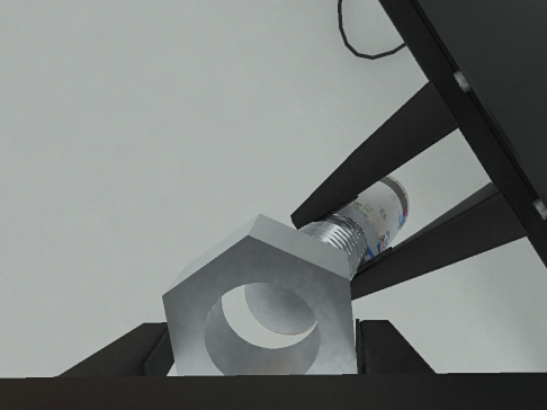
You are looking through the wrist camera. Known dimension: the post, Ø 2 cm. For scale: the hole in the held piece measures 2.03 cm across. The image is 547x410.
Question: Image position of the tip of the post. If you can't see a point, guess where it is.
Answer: x=284, y=295
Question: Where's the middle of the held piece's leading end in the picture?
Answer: x=271, y=302
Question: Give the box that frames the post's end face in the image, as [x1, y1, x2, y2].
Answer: [245, 255, 324, 333]
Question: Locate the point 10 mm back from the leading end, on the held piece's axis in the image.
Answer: x=266, y=322
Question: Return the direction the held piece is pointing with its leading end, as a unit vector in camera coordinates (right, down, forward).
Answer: [0.00, -0.31, 0.95]
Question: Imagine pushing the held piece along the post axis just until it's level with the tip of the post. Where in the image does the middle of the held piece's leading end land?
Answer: x=287, y=287
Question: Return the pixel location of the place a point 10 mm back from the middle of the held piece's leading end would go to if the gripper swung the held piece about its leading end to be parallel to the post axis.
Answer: x=253, y=320
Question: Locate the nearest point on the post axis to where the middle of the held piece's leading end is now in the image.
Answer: x=268, y=310
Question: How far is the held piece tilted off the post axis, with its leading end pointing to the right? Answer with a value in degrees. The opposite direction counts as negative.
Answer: -14
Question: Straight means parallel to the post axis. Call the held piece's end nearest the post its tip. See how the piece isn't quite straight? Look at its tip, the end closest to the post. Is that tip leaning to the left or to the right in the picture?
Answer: Left
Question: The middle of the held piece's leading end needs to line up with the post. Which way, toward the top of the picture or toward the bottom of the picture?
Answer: Down
